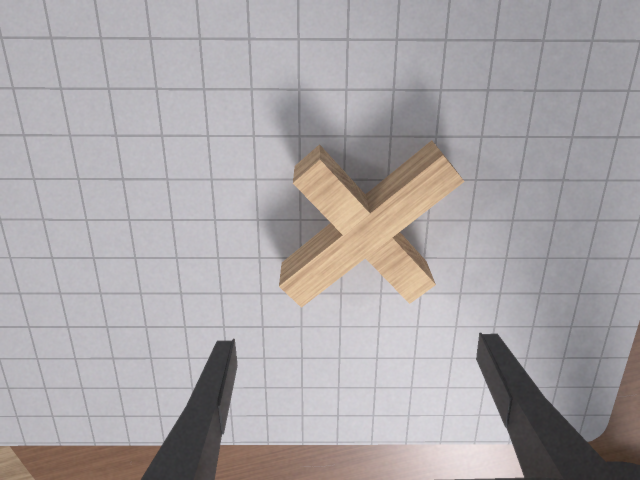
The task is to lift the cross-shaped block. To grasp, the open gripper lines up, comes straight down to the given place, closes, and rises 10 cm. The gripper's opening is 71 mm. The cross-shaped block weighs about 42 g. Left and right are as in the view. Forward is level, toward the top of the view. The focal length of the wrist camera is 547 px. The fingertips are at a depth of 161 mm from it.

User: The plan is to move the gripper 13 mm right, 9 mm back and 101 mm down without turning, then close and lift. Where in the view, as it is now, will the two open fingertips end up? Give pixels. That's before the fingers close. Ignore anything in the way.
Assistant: (293, 236) and (445, 232)

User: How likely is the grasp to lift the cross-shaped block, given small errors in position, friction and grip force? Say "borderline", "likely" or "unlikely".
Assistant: borderline

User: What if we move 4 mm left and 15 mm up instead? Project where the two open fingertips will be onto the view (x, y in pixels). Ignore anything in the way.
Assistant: (213, 386) and (476, 379)

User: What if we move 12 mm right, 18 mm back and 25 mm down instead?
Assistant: (283, 348) and (486, 343)

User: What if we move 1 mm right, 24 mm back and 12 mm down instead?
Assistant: (248, 388) and (461, 383)

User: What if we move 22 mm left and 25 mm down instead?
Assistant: (179, 307) and (391, 301)

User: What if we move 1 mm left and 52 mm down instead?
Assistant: (250, 268) and (437, 263)

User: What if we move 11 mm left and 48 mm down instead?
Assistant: (222, 273) and (412, 268)

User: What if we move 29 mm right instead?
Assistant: (334, 351) and (574, 345)

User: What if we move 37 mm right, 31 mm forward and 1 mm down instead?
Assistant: (365, 255) and (626, 249)
